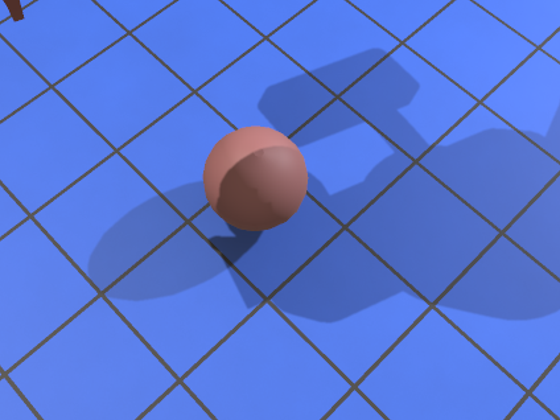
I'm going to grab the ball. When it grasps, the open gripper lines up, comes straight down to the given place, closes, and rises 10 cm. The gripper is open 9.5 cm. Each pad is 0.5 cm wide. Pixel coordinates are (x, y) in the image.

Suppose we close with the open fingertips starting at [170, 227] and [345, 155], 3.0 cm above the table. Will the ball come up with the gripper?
Yes.
